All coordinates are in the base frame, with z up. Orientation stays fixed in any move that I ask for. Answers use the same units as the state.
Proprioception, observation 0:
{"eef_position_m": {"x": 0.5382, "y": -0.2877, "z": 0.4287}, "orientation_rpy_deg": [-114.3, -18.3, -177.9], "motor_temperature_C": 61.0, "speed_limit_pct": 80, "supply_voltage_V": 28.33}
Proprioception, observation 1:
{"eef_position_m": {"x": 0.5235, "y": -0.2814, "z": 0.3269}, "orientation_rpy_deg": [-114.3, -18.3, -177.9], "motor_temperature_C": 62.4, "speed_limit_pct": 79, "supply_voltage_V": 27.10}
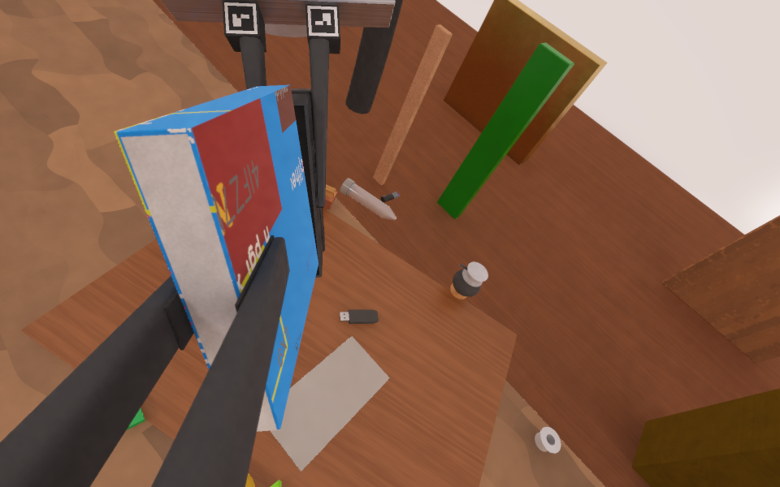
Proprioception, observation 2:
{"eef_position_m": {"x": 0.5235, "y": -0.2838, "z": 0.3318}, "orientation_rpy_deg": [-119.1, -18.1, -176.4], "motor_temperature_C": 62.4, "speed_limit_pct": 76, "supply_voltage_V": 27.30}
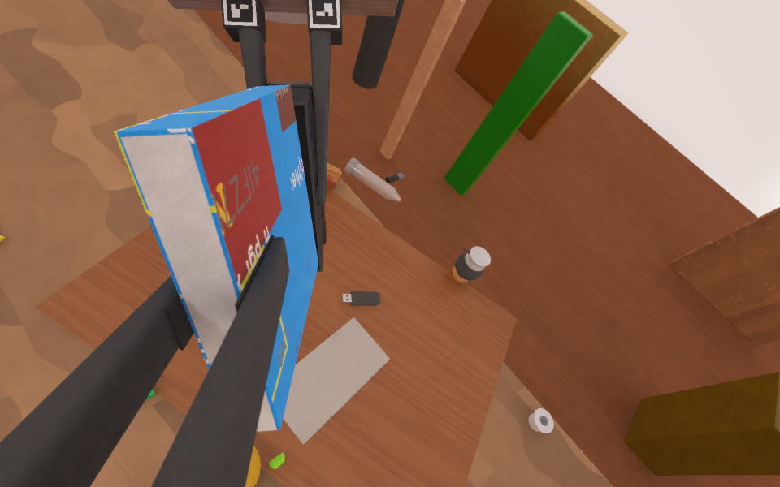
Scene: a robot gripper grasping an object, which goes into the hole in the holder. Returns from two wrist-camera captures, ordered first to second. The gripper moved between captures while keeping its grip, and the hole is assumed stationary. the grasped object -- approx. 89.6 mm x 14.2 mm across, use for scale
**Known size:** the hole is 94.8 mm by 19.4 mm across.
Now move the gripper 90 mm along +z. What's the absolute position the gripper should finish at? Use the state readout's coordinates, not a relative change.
{"x": 0.5235, "y": -0.2838, "z": 0.4218}

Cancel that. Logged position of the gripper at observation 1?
{"x": 0.5235, "y": -0.2814, "z": 0.3269}
